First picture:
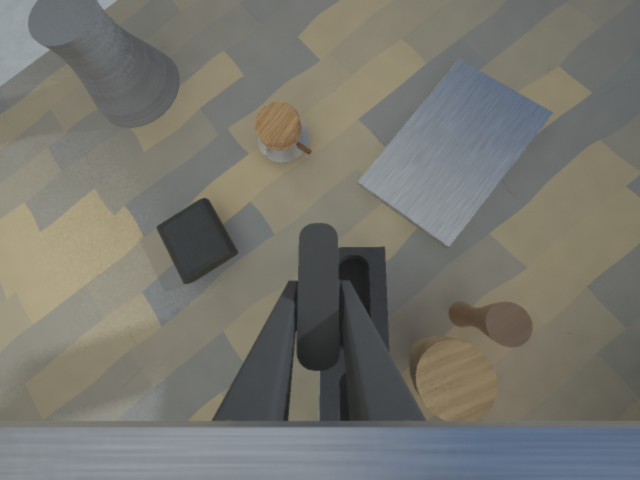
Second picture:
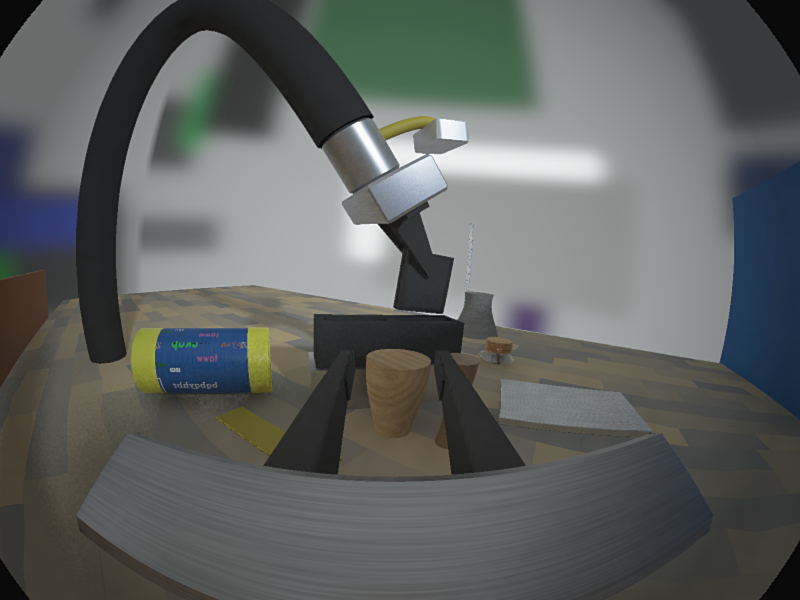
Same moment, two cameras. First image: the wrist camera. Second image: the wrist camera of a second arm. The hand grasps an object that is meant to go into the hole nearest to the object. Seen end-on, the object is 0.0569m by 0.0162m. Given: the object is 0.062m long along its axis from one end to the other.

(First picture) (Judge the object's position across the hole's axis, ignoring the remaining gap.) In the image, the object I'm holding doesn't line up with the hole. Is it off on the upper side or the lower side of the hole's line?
upper
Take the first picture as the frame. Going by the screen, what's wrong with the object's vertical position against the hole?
It's high
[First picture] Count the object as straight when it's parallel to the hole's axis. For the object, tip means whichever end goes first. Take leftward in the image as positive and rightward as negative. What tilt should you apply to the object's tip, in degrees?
-4°
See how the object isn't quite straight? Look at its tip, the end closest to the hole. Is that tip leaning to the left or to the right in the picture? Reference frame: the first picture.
Left
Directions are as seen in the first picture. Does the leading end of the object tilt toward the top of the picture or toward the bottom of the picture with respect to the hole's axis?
Down
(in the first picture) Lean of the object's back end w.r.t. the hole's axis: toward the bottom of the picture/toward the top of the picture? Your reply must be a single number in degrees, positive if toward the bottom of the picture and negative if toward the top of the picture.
-5
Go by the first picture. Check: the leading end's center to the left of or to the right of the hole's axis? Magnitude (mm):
Left, 20.0 mm
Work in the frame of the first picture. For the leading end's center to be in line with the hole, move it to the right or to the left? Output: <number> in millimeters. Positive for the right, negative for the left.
+20.0
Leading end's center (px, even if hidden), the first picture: (320, 299)
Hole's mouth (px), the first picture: (354, 303)
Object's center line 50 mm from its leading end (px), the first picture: (318, 293)
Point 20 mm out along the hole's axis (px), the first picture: (355, 305)
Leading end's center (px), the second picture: (418, 310)
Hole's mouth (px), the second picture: (423, 318)
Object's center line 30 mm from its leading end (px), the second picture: (424, 282)
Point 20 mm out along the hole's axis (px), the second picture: (425, 299)
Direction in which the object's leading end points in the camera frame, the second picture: [-0.17, 0.97, 0.19]
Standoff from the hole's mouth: 5.1 mm
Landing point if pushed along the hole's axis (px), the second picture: (418, 315)
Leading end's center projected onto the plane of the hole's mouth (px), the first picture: (321, 299)
